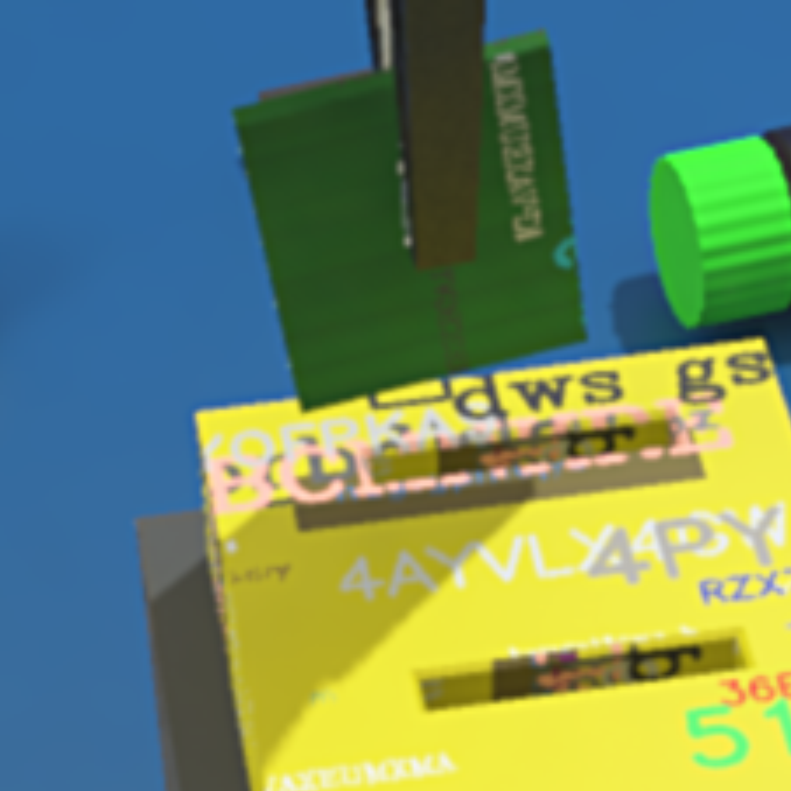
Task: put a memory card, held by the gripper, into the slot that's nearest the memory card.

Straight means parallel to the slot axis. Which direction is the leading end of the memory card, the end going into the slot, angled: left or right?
right
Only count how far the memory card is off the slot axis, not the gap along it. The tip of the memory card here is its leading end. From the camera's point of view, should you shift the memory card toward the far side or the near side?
The far side
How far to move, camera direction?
1.4 mm away from the camera.
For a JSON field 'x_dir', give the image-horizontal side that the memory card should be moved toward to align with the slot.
right
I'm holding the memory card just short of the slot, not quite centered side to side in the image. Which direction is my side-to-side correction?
Rightward.
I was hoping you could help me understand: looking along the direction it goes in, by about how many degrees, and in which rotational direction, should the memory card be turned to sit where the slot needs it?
2.4° clockwise
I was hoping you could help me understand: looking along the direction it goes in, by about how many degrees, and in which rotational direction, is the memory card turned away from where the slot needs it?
2.4° counterclockwise
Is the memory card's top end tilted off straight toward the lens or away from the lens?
Toward the lens, 7.9 degrees.
